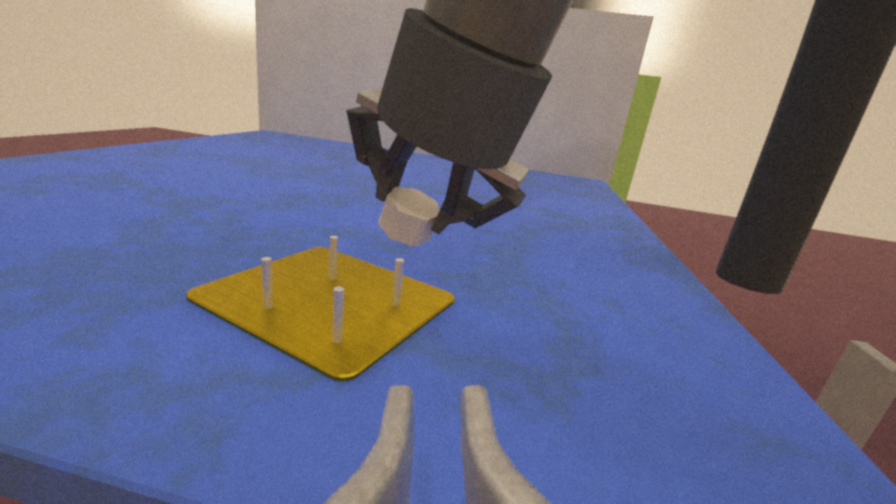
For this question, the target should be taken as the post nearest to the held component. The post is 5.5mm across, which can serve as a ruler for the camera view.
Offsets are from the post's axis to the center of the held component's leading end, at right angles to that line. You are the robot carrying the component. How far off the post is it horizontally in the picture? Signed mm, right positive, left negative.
+1.2 mm

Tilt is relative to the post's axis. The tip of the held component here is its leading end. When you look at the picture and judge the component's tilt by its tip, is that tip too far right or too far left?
The tip is too far left.

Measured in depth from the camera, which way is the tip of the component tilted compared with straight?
Away from the camera

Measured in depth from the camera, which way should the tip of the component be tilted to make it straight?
Toward the camera

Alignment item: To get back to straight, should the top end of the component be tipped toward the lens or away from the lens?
The top end should be tipped 15° away from the lens.
